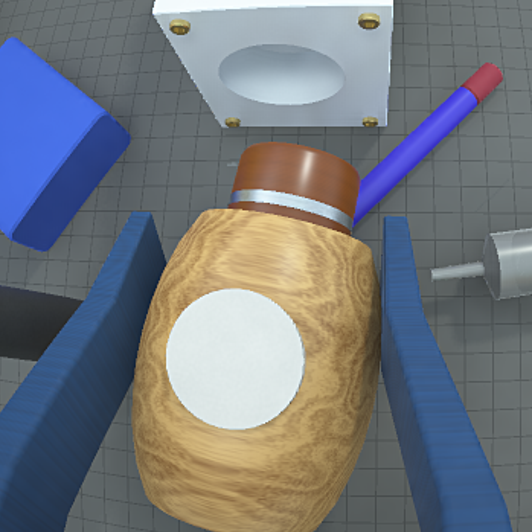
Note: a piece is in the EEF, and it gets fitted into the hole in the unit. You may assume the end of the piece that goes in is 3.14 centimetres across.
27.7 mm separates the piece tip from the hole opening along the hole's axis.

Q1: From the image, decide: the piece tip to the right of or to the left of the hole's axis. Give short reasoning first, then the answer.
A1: Tip at (301, 165), hole at (281, 77)
Gap along the axis ≈ 27.7 mm
Pushed straight in, it lands at (307, 70)
Its miss has a component of 25.2 px to the right
Scale that way ≈ 3.6 px/mm
Offset = 25.2 / 3.6 = 7.0 mm
=> Right
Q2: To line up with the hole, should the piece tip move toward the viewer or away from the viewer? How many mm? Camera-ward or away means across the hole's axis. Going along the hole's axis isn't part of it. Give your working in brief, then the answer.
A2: Tip at (301, 165), hole at (281, 77)
Gap along the axis ≈ 27.7 mm
Pushed straight in, it lands at (307, 70)
Its miss has a component of 8.1 px toward the viewer
Scale that way ≈ 1.72 px/mm
Offset = 8.1 / 1.72 = 4.7 mm
=> Away, 4.7 mm
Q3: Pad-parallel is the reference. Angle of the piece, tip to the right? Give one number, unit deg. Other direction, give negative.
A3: +10
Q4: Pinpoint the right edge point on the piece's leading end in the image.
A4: (358, 178)
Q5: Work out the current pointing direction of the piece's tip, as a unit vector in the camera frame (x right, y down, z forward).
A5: [0.18, -0.95, 0.24]
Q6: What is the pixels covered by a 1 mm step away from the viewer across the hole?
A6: 1.7
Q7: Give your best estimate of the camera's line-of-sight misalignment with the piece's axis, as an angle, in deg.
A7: 72 degrees
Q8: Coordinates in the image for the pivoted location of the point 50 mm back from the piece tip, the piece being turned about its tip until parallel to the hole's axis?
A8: (293, 364)
